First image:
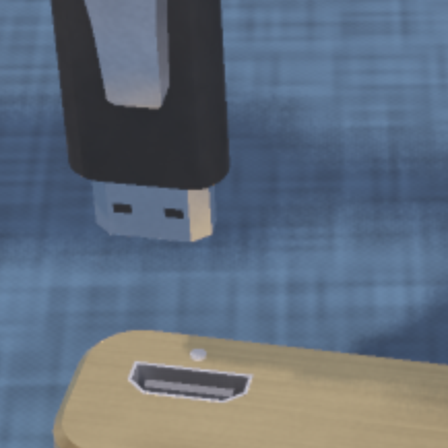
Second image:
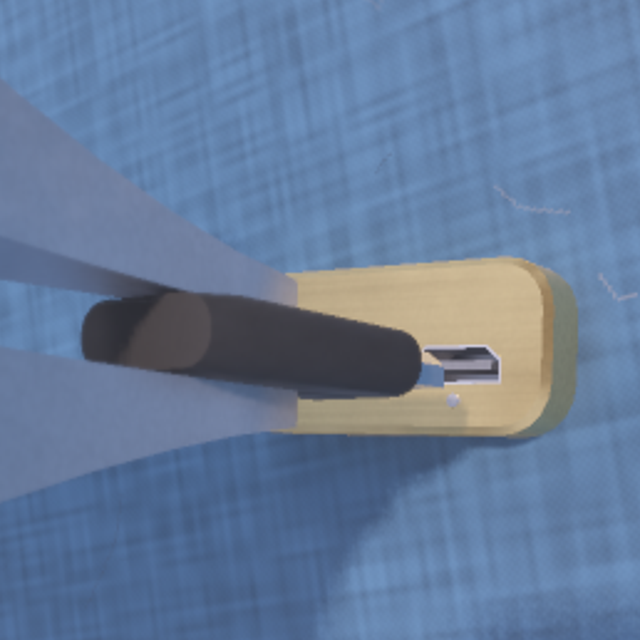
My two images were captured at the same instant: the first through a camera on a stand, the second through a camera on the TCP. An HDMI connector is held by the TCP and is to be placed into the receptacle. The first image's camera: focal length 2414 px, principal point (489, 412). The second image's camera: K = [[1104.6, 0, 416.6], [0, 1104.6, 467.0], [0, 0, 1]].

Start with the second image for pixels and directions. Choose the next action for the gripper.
Shift the HDMI connector 2.4 mm up in the image and 3.9 mm away from the camera. Then guide it straight in.
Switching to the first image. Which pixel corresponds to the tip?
(154, 228)
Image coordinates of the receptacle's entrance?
(188, 383)
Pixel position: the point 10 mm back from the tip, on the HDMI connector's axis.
(149, 160)
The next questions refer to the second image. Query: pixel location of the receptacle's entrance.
(454, 364)
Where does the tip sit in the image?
(396, 372)
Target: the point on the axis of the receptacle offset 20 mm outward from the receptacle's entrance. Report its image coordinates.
(381, 351)
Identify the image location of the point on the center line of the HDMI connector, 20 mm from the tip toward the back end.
(302, 357)
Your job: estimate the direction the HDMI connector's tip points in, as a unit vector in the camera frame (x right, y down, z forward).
[0.51, 0.01, 0.86]
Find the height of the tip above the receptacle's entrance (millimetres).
21.7
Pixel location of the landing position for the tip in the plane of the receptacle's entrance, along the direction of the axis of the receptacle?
(475, 384)
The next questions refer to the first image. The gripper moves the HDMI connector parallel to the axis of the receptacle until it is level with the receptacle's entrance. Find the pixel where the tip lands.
(167, 364)
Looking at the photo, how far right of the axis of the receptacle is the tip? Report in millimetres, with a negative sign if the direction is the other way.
-2.4
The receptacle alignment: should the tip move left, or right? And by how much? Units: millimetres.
2.4 mm right
